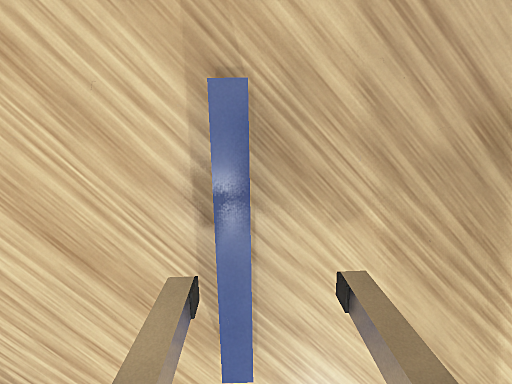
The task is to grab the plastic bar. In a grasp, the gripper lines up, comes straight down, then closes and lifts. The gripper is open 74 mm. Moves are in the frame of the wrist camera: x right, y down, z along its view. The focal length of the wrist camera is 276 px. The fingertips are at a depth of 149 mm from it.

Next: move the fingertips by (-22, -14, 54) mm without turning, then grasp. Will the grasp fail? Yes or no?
No
